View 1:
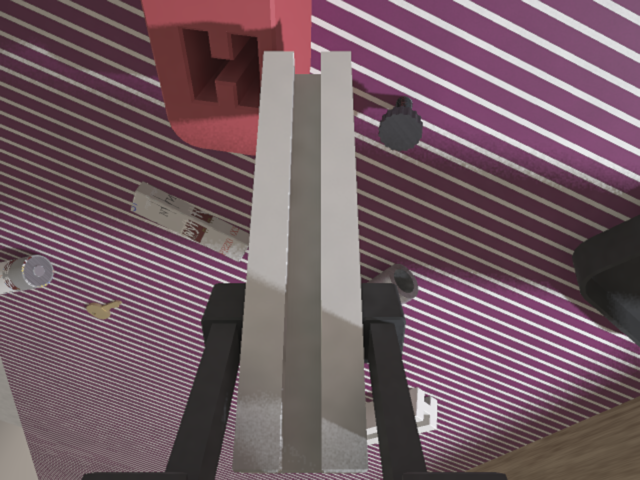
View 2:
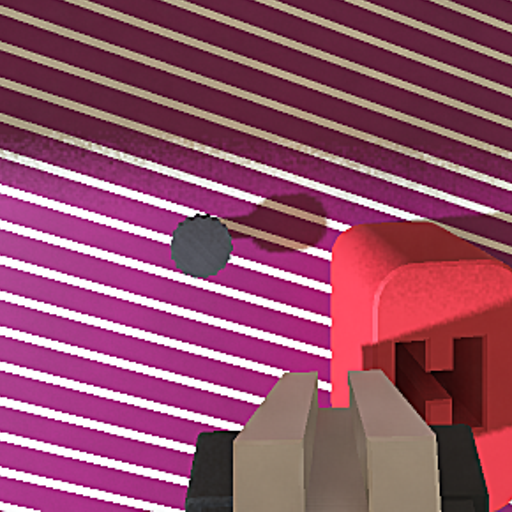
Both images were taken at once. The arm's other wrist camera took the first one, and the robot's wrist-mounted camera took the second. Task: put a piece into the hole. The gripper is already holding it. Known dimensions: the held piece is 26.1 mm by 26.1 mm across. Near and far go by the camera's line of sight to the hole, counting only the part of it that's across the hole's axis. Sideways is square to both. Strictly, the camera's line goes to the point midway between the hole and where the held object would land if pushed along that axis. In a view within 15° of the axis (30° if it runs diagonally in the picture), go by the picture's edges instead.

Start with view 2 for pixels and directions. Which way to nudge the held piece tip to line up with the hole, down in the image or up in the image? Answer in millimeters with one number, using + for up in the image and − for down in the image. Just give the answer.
4
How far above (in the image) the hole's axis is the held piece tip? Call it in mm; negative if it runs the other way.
-4
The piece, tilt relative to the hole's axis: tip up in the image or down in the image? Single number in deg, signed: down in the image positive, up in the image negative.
17.3
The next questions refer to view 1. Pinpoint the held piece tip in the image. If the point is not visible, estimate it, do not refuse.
[308, 82]
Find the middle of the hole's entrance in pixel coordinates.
[223, 71]
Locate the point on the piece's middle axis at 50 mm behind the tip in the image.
[306, 215]
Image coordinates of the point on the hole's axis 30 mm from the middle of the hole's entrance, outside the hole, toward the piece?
[190, 115]
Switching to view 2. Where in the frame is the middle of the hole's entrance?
[440, 386]
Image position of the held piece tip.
[334, 423]
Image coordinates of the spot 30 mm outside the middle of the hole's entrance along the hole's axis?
[482, 435]
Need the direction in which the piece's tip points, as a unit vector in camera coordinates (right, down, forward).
[0.02, 0.28, 0.96]
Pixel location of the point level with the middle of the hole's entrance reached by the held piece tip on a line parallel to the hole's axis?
[328, 410]
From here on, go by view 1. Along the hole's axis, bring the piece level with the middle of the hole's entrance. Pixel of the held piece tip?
[313, 71]
